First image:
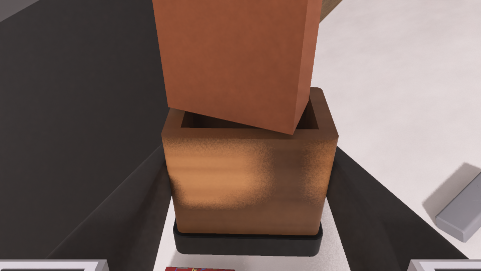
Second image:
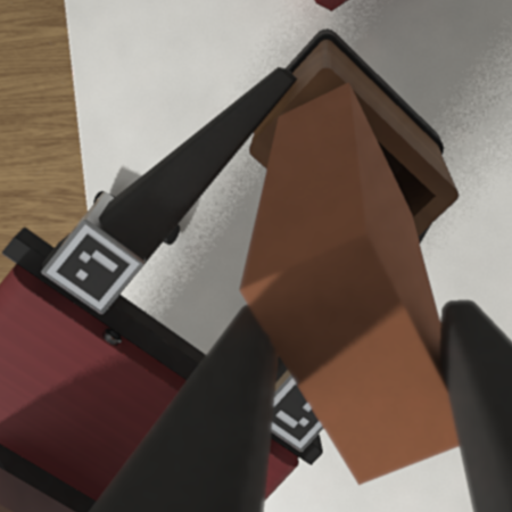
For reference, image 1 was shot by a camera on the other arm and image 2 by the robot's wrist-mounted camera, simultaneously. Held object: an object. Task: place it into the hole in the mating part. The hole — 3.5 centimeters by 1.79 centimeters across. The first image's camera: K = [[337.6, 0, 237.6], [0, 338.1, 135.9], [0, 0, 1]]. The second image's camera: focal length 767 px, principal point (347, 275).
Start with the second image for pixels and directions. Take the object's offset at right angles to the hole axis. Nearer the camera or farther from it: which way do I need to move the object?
Farther from it.
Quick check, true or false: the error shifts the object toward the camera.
True
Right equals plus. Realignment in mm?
1.7 mm
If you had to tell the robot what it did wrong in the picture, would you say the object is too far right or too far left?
I'd say it's too far left.
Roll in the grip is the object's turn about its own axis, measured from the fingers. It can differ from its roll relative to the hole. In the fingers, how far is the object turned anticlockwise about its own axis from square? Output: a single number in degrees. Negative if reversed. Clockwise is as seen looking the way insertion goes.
+24.9
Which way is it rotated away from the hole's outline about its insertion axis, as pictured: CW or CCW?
CW
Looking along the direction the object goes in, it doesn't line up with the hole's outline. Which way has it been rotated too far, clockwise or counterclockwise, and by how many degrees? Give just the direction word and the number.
clockwise 20.6
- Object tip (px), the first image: (239, 103)
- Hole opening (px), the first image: (249, 109)
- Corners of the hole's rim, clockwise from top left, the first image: (190, 92), (308, 94), (319, 129), (180, 127)
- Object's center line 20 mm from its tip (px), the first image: (239, 30)
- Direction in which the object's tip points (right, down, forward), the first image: [0.00, 0.80, 0.60]
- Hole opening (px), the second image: (355, 173)
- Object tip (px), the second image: (347, 167)
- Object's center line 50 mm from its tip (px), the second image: (354, 260)
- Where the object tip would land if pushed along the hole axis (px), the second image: (347, 164)
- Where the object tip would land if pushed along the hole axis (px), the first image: (239, 109)
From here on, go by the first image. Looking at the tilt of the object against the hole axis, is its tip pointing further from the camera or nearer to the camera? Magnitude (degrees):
0.0 degrees
